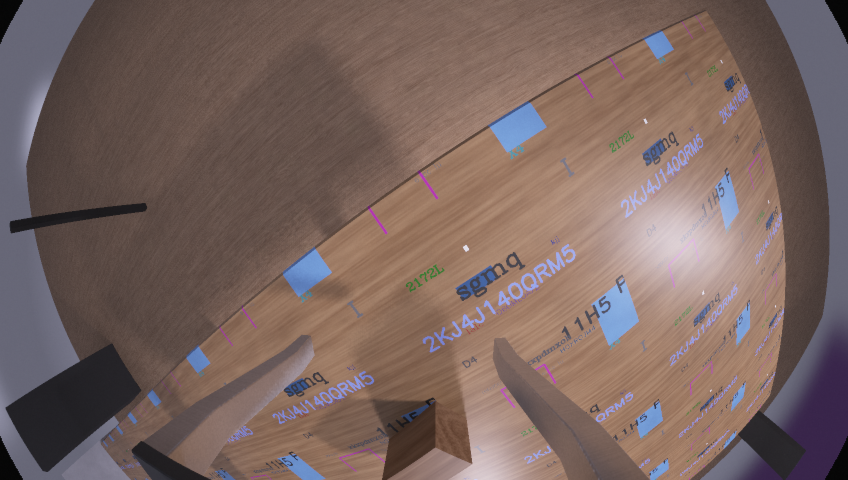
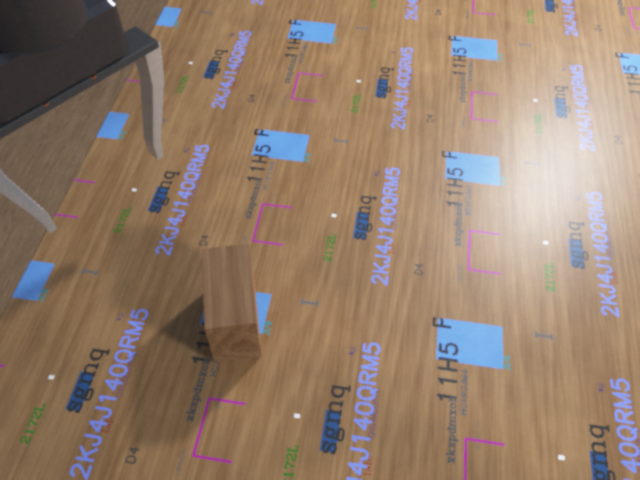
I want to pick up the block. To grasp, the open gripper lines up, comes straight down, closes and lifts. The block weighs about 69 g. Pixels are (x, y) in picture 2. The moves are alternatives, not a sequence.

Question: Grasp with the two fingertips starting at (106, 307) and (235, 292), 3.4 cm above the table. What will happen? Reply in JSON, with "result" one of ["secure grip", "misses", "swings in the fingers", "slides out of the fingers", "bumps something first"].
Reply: {"result": "bumps something first"}

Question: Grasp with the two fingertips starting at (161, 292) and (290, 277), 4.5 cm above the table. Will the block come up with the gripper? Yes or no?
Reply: Yes

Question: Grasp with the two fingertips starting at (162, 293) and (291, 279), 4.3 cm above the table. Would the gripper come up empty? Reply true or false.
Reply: false

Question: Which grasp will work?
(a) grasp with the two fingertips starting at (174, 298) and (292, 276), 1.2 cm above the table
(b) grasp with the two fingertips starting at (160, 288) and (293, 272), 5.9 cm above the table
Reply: (a)

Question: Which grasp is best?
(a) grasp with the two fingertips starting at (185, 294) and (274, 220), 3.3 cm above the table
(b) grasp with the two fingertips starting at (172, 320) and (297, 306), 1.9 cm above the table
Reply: (b)

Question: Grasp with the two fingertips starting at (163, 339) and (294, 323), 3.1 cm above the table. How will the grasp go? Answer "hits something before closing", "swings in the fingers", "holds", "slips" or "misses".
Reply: holds

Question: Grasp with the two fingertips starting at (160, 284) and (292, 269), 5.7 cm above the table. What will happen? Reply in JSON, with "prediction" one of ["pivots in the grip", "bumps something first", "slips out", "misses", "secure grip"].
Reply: {"prediction": "misses"}

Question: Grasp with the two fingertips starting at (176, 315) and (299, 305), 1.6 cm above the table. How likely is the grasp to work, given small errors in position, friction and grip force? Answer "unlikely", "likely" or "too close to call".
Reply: likely
